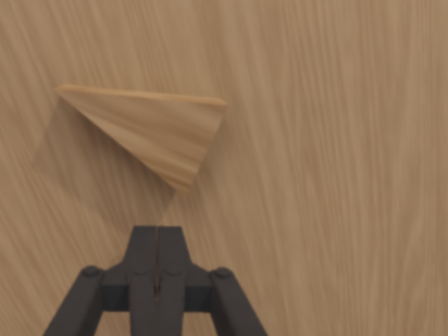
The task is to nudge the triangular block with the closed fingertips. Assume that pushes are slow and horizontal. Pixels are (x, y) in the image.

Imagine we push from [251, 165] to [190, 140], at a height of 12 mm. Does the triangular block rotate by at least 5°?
No
